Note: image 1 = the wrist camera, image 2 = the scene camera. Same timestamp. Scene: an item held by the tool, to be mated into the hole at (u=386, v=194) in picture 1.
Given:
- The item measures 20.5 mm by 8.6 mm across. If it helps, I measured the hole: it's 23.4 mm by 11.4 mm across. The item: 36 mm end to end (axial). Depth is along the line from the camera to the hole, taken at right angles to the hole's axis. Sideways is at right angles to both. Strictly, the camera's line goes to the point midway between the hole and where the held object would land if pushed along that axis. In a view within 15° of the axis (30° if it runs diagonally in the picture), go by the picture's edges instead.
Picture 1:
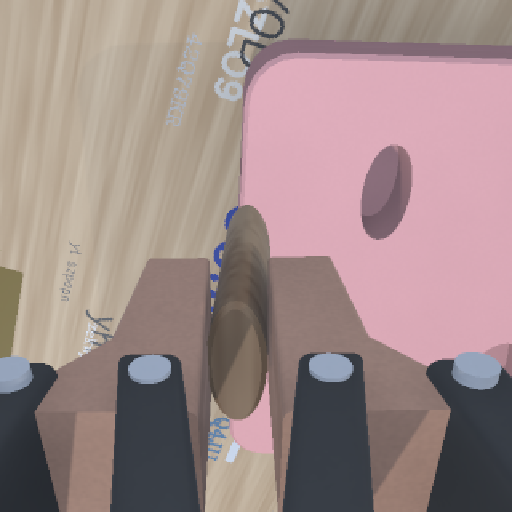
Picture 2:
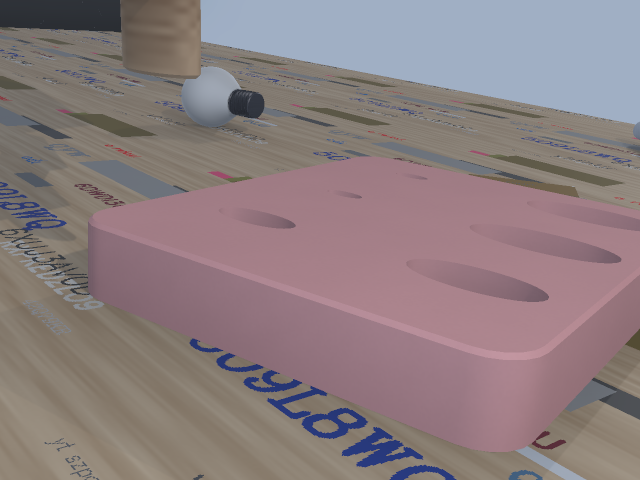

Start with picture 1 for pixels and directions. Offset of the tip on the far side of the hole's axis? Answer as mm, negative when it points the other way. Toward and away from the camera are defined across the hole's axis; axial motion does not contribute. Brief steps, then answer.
Picture 1: tip at [247, 255], hole at [386, 194]
Picture 2: tip at [161, 73], hole at [256, 217]
Let g be the gap along the axis, d the offset away from picture 1's camera, and s the offset to the right in picture 1
s ≈ -30.6 mm
In picture 1 it looks -3.2 mm out along the axis: 0.41 g + 0.88 d + 0.22 s = -3.2
In picture 2 it looks 28.8 mm out along the axis: 0.96 g - 0.08 d + 0.26 s = 28.8
Solving: g = 37.2 mm, d = -13.3 mm
=> -13.3
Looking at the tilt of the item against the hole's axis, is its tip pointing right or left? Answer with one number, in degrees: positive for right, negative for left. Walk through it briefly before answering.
Tip at [247, 255]
30 mm back along its center line: [238, 345]
If it were straight, that would be at [250, 346]
The difference has a component of 10.7 px left
At about 6.71 px/mm, that's 10.7 / 6.71 = 1.6 mm
Its rear end leans asin(1.6 / 30) = 3° that way, so its tip points right
=> 3
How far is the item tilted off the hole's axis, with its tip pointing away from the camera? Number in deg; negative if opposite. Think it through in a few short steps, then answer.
Tip at [247, 255]
30 mm back along its center line: [238, 345]
If it were straight, that would be at [250, 346]
The difference has a component of 4.7 px toward the camera
At about 5.75 px/mm, that's 4.7 / 5.75 = 0.8 mm
Its rear end leans asin(0.8 / 30) = 2° that way, so its tip points away from the camera
=> 2
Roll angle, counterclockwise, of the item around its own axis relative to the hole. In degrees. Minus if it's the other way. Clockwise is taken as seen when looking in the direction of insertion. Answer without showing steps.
3
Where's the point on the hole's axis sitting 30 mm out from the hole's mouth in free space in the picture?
[416, 249]
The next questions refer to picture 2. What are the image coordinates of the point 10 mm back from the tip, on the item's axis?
[160, 24]
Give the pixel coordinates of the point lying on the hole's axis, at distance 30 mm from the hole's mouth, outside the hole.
[263, 99]
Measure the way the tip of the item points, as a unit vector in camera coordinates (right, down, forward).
[-0.05, 0.94, 0.33]
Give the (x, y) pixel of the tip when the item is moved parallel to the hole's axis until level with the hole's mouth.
[157, 242]
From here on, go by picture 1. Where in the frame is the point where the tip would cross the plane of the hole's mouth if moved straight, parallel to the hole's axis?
[244, 185]
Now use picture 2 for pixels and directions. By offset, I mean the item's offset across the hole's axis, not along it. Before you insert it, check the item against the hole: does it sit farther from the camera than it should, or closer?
Closer
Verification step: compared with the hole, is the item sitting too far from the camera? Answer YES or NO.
NO
